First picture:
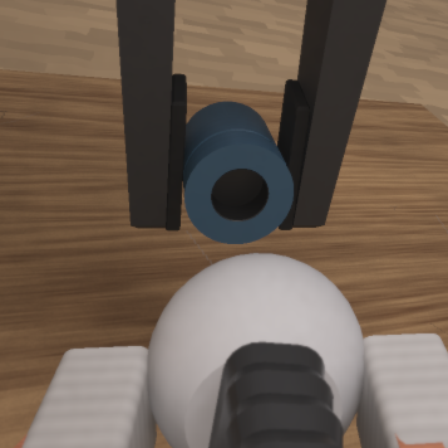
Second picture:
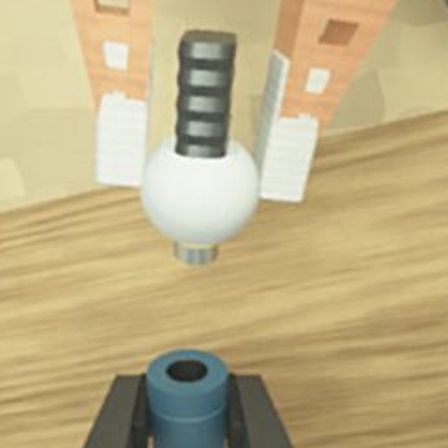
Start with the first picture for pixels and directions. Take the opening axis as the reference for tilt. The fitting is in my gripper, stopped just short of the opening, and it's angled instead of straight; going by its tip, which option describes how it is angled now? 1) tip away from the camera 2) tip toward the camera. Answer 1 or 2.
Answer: 1
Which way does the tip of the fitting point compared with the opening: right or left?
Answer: Right
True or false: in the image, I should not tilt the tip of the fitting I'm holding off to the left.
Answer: False
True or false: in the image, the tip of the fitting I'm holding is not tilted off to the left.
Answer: True
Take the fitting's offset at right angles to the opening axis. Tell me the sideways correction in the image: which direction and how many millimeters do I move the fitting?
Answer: Right, 2.0 mm
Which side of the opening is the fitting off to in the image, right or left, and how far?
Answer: Left, 2.0 mm
